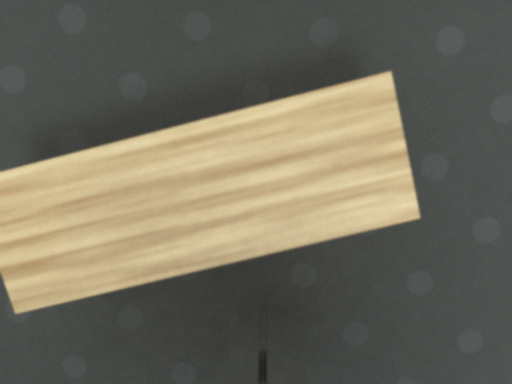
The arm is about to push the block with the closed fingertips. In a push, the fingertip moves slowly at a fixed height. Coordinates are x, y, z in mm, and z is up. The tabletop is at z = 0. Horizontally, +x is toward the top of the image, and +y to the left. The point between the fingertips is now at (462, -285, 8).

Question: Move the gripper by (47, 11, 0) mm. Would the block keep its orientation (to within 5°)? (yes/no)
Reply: no

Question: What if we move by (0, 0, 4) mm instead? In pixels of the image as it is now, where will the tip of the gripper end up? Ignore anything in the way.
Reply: (263, 325)
